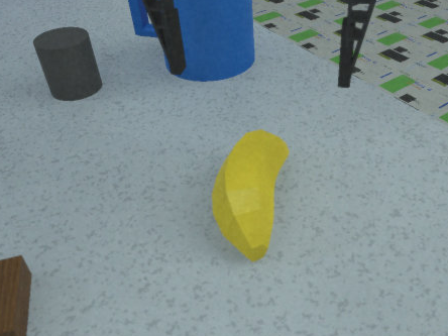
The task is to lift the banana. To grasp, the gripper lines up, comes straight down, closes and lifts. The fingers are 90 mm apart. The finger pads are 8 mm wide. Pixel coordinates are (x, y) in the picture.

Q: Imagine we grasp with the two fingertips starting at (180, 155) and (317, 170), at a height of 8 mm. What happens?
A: It's held firmly, and lifts cleanly.
